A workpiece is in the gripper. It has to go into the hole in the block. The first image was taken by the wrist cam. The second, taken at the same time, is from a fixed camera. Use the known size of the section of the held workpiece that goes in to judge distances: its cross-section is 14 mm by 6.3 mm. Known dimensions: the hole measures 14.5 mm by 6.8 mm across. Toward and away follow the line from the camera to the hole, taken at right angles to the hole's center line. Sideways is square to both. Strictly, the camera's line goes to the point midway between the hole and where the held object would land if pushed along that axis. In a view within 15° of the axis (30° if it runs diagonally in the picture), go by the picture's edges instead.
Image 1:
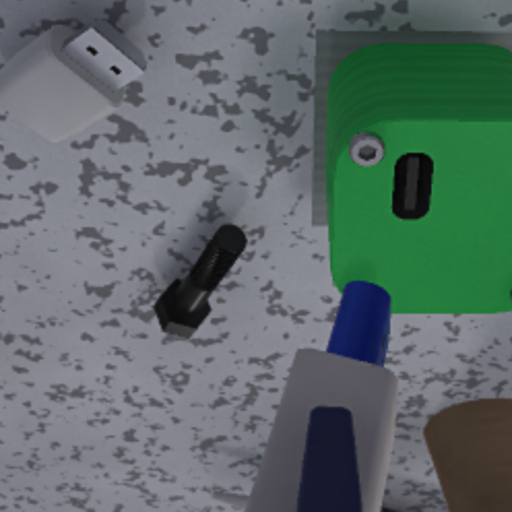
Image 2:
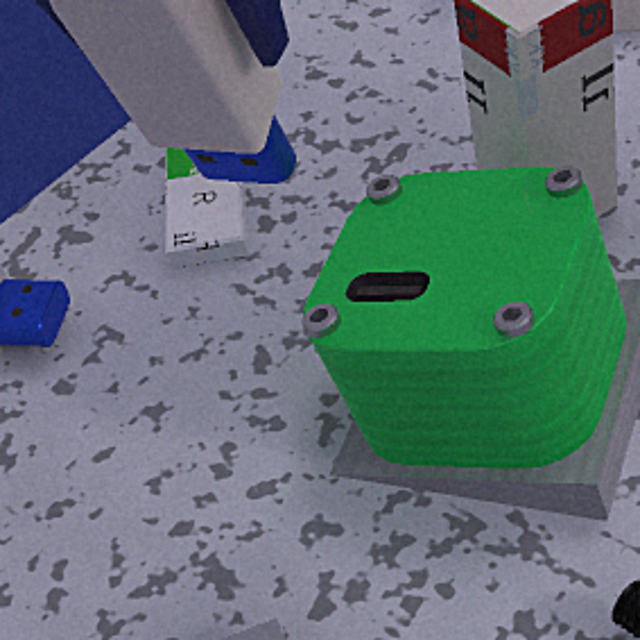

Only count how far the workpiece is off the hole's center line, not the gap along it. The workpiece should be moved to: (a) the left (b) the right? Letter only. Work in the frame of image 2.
b
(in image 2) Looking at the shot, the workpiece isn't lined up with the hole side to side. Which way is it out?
Left
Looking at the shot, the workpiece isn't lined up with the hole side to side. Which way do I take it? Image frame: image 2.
Right
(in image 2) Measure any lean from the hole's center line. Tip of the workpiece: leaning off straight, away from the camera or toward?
Away
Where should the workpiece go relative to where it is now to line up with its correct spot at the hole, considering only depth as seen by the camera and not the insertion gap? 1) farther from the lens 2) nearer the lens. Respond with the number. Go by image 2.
1
